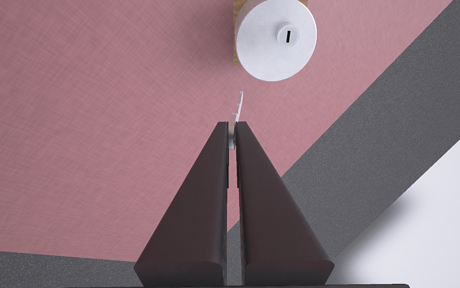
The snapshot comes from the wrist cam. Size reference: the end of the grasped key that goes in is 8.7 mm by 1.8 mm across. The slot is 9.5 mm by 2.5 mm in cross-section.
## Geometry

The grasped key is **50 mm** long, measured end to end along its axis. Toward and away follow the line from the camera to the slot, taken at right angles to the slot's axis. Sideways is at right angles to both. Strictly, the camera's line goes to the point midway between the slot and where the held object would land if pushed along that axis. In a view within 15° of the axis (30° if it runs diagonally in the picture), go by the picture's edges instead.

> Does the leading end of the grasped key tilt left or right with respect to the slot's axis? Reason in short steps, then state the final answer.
Leading end at [241, 92]
50 mm back along its center line: [230, 143]
If it were straight, that would be at [245, 135]
The difference has a component of 17.1 px left
At about 1.81 px/mm, that's 17.1 / 1.81 = 9.4 mm
Its tail end leans asin(9.4 / 50) = 11° that way, so its leading end points right
Final answer: Right
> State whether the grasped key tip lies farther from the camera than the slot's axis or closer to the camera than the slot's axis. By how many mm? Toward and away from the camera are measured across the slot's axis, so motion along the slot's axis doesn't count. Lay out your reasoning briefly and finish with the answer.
Leading end at [241, 92], slot at [288, 36]
Gap along the axis ≈ 62.5 mm
Pushed straight in, it lands at [239, 62]
Its miss has a component of 2.6 px farther from the camera
Scale that way ≈ 1.14 px/mm
Offset = 2.6 / 1.14 = 2.3 mm
Final answer: Farther, 2.3 mm
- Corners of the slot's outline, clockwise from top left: [287, 30], [290, 30], [289, 42], [286, 42]
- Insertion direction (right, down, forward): [-0.01, -0.61, 0.79]
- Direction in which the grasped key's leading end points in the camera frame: [0.15, -0.70, 0.70]
